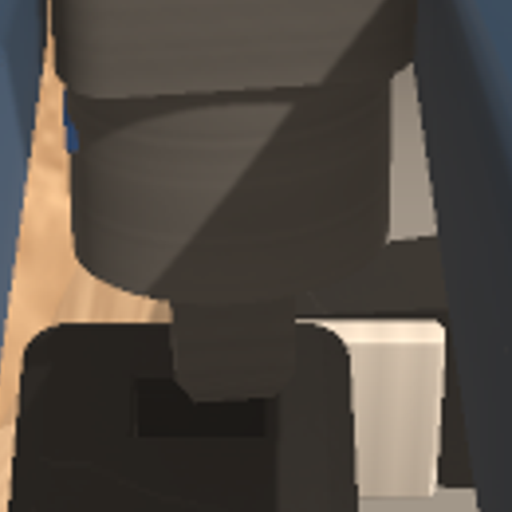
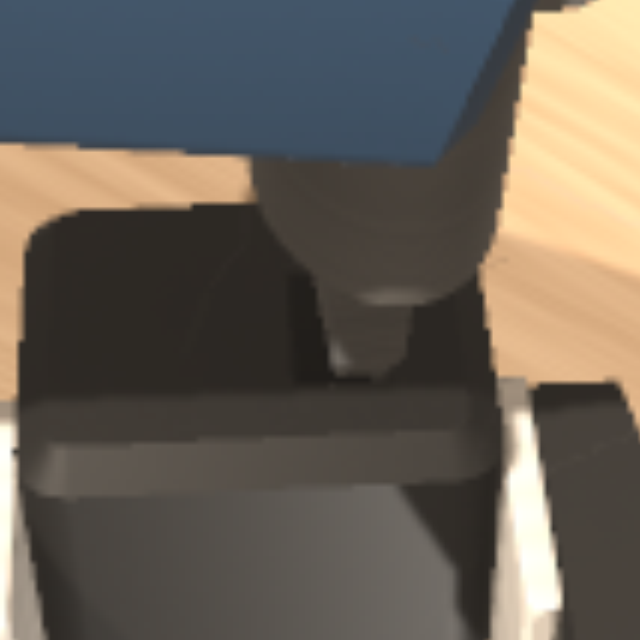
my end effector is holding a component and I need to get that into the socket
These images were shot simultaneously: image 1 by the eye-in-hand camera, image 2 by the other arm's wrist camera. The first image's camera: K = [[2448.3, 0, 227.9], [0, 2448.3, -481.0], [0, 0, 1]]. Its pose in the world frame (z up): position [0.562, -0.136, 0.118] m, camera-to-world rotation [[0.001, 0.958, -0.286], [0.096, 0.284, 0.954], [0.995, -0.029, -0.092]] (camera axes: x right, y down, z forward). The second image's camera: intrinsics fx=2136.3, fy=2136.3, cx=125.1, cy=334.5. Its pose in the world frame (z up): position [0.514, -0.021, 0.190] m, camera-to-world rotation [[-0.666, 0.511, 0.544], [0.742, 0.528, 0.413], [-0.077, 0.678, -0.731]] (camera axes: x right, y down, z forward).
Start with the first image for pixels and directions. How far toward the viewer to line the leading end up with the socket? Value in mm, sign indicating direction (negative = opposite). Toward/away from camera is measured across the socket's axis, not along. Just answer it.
0.8
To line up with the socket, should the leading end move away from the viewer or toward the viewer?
toward
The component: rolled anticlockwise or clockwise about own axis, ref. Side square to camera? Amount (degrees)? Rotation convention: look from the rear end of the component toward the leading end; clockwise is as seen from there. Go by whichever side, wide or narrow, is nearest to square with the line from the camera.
anticlockwise, 5 deg
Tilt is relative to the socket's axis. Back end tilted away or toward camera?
away
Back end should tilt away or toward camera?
toward
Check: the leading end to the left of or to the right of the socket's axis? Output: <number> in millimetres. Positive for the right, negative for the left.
2.3
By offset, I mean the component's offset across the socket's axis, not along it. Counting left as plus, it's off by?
-2.3 mm
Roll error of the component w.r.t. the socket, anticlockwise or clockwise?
anticlockwise
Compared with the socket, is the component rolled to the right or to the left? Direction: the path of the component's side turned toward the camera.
right
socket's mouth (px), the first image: (200, 403)
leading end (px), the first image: (233, 384)
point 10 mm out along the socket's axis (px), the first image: (198, 297)
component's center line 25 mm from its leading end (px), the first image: (229, 86)
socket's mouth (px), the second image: (336, 323)
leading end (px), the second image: (352, 339)
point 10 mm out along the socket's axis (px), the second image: (335, 194)
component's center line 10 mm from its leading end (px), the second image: (366, 208)
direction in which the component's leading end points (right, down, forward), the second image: [0.00, 0.69, 0.72]
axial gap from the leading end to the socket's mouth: 0.9 mm
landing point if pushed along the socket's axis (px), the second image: (352, 351)
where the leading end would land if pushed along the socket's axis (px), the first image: (233, 394)
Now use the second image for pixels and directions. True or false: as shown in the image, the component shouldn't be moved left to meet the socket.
False
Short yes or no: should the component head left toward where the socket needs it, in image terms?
Yes
